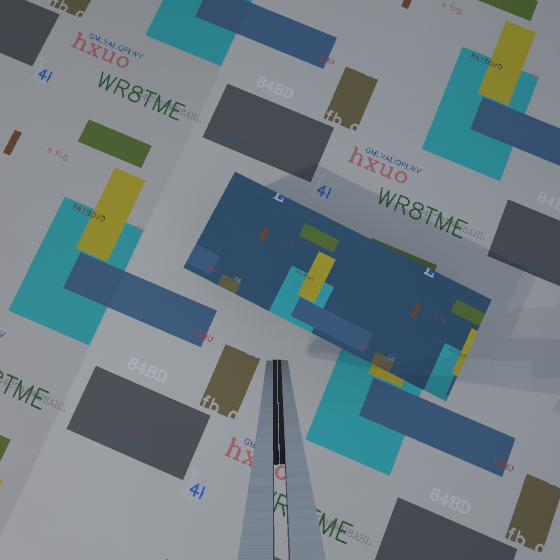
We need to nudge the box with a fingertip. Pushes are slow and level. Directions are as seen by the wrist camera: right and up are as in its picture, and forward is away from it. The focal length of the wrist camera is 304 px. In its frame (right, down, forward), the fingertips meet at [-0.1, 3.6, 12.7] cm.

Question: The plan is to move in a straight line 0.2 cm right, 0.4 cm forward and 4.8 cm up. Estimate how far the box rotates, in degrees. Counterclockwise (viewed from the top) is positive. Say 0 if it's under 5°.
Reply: -26

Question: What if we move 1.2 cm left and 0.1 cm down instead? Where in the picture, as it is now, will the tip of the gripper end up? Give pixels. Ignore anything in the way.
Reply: [248, 368]
